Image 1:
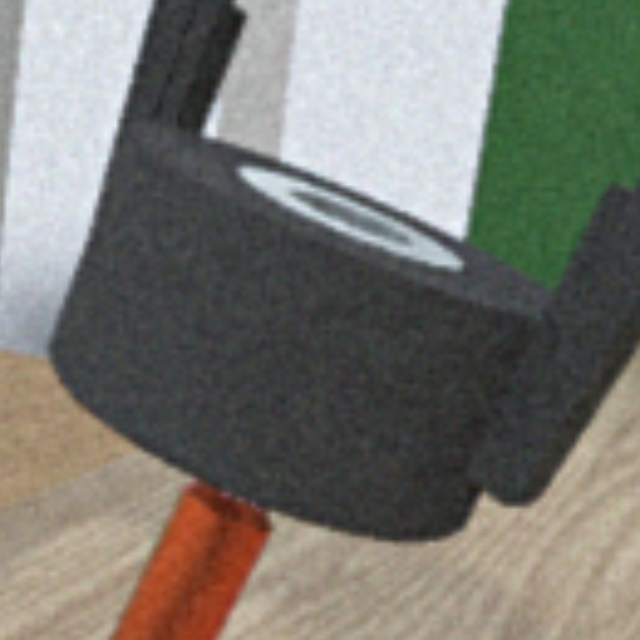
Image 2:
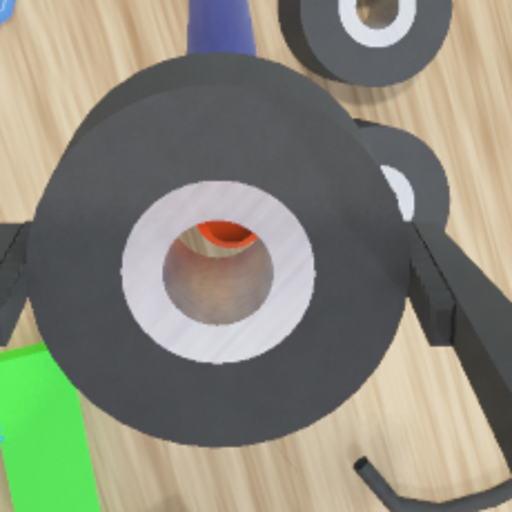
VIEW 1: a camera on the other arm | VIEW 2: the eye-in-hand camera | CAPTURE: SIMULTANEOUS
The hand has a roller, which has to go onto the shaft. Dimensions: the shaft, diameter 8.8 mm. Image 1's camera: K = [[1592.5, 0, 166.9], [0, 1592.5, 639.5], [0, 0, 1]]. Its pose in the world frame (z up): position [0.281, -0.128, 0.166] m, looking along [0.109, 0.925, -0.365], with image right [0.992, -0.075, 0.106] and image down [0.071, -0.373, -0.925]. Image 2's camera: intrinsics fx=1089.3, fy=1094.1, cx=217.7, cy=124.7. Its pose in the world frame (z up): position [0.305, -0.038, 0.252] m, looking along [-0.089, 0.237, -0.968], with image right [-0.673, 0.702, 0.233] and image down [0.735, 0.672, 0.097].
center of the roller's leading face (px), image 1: [257, 436]
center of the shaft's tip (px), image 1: [235, 492]
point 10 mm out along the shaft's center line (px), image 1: [288, 386]
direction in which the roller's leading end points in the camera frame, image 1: [-0.36, 0.85, 0.39]
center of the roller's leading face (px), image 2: [218, 212]
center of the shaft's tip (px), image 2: [231, 220]
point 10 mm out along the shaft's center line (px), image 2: [234, 260]
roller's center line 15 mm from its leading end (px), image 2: [218, 259]
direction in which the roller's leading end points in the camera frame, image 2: [0.00, -0.23, 0.97]
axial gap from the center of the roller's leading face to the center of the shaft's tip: 5.7 mm
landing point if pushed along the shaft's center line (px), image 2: [217, 191]
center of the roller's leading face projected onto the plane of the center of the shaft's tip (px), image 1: [226, 498]

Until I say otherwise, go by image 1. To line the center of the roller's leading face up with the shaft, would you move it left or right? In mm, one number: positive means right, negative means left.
0.5

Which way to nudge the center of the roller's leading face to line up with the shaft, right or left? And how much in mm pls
right, 0.5 mm

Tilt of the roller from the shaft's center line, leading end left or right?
right

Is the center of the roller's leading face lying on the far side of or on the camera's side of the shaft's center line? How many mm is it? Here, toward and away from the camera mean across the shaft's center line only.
camera's side, 4.1 mm

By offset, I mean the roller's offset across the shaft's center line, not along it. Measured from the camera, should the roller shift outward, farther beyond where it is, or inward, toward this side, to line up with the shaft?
Outward

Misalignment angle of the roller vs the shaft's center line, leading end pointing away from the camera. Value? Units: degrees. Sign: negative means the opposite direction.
6.5

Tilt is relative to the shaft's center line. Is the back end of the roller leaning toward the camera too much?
Yes
